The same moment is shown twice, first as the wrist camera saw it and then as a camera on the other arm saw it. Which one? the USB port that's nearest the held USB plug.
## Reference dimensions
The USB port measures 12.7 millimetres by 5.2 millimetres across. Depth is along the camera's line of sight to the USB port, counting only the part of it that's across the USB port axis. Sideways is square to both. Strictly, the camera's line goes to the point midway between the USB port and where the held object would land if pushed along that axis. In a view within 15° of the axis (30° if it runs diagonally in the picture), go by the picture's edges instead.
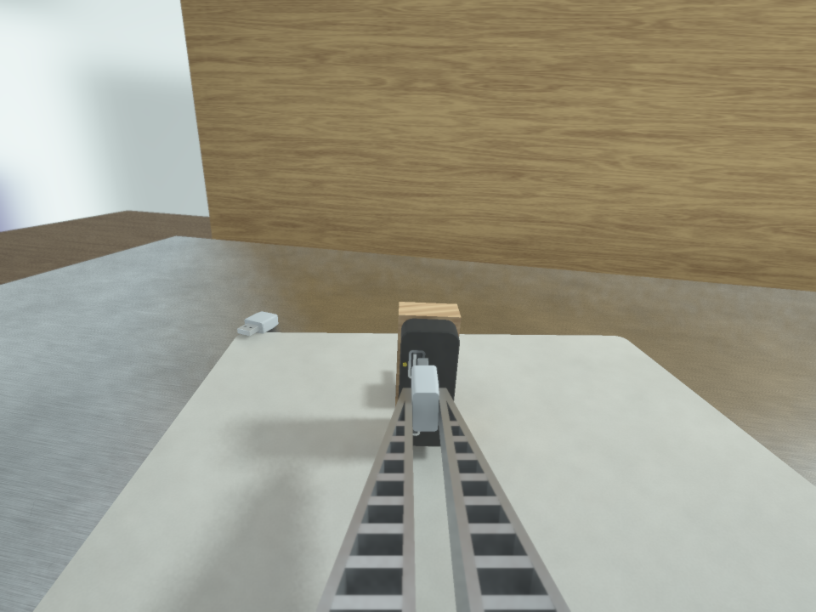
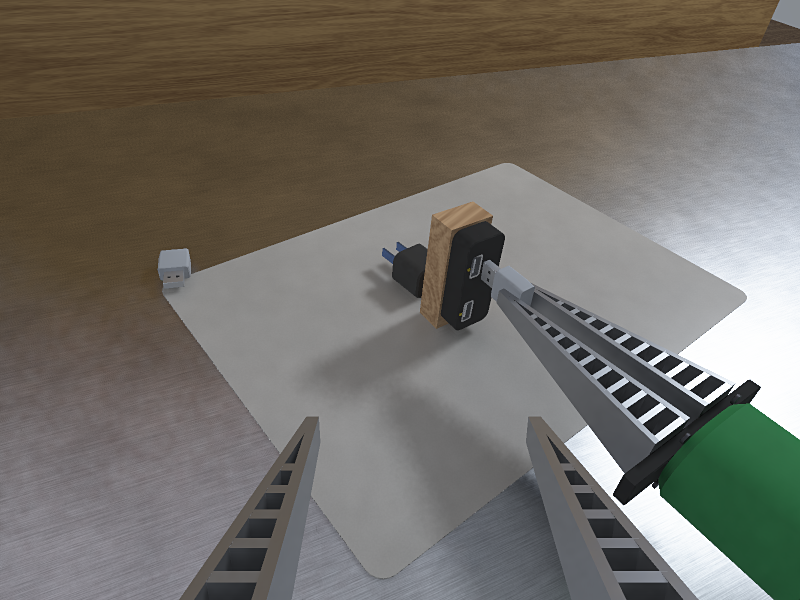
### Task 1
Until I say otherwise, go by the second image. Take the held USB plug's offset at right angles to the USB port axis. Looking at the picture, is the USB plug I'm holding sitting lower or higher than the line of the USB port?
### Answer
higher
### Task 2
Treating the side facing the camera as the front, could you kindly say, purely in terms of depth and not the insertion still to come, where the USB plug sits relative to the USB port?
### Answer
Behind it
